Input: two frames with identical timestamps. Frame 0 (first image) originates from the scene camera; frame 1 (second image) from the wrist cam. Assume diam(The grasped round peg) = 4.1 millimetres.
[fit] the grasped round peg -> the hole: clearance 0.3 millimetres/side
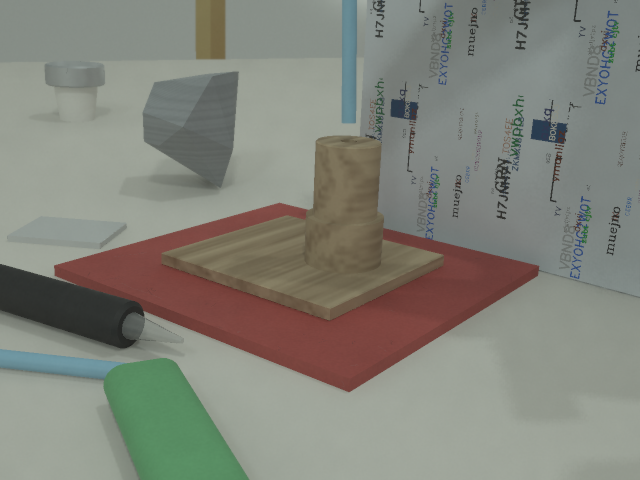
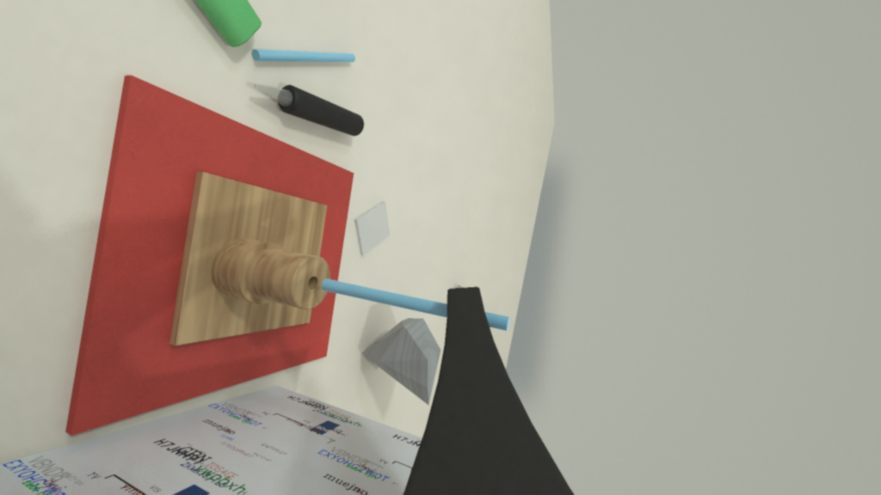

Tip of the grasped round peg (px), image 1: [348, 122]
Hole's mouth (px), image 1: [348, 141]
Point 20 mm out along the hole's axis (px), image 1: [352, 68]
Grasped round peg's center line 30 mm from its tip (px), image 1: [349, 10]
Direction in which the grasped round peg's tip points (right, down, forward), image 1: [0.00, 0.97, 0.25]
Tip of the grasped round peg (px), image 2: [325, 284]
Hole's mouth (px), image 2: [313, 282]
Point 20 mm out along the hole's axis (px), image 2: [361, 292]
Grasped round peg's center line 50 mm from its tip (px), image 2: [468, 315]
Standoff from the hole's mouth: 5.1 mm
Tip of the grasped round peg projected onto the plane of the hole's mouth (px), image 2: [313, 282]
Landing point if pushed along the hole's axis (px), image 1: [347, 141]
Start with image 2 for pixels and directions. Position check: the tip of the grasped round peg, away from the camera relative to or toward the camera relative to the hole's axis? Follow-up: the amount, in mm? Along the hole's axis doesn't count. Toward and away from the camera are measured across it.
Away, 0.1 mm
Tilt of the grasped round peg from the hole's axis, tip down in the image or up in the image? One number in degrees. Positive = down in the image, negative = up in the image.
0
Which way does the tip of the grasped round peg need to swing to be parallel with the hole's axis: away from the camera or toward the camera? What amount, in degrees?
Away, 4 deg
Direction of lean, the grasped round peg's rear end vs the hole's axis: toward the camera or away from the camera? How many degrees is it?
Away, 4 deg
